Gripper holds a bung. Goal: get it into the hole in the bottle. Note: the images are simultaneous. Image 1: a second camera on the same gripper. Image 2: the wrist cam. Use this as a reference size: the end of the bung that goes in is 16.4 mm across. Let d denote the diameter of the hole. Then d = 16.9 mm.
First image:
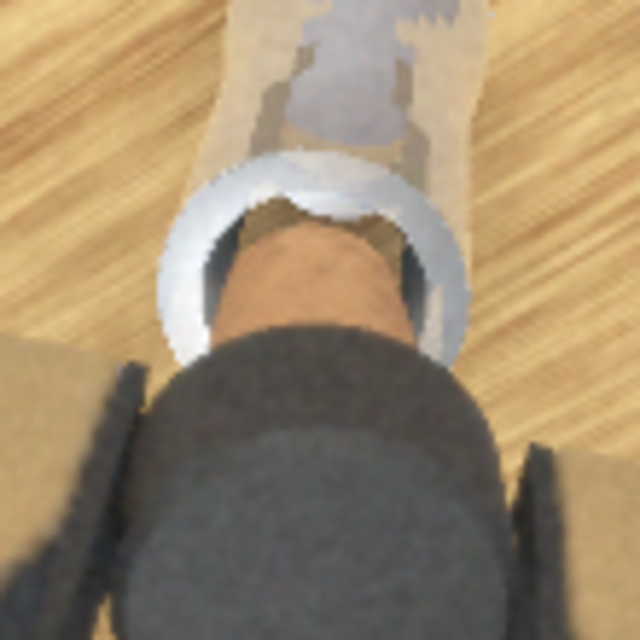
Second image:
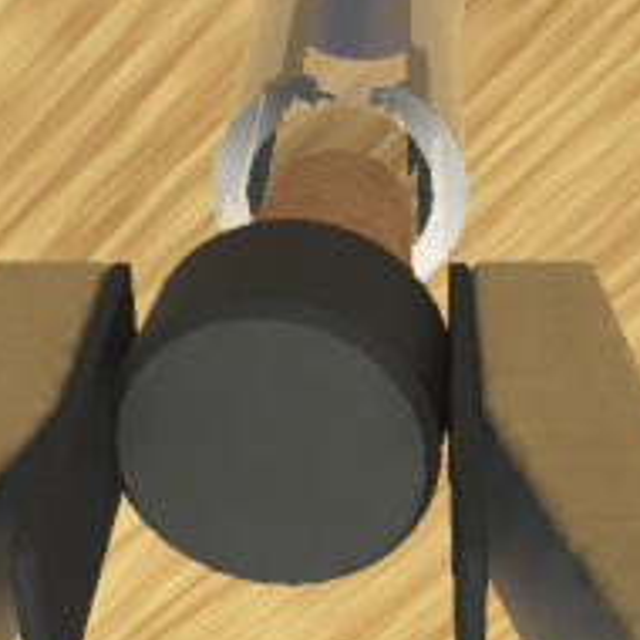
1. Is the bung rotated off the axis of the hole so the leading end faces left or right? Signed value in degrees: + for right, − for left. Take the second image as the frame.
5
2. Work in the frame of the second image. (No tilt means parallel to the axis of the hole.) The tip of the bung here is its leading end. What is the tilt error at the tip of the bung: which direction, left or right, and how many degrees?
Right, 5°
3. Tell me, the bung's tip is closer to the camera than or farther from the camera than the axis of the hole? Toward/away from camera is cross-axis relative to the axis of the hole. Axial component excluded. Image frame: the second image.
farther
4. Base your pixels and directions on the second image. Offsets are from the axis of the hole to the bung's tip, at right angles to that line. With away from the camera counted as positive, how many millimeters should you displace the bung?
-0.8 mm
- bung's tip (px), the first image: [311, 306]
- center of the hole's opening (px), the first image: [314, 299]
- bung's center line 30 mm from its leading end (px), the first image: [315, 526]
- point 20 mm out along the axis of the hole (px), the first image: [293, 423]
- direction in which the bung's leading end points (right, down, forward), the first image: [-0.08, -0.53, 0.85]
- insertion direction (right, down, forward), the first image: [0.00, -0.50, 0.87]
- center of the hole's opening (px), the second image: [340, 194]
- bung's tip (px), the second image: [340, 216]
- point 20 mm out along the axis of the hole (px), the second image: [330, 298]
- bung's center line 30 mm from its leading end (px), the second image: [291, 385]
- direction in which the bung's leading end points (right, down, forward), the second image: [0.08, -0.49, 0.87]
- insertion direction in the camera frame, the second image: [0.00, -0.50, 0.86]
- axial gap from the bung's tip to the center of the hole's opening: 3.1 mm
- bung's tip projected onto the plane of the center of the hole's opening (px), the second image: [341, 202]
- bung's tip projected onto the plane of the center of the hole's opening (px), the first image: [314, 290]
